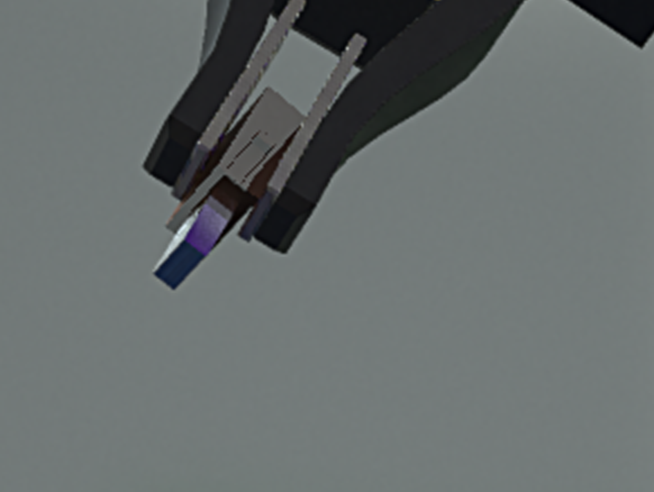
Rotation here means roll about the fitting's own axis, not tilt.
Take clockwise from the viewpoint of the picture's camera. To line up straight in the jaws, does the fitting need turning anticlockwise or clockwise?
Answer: Anticlockwise
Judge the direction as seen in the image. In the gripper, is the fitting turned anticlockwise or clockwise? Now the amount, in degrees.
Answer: Clockwise, 9°
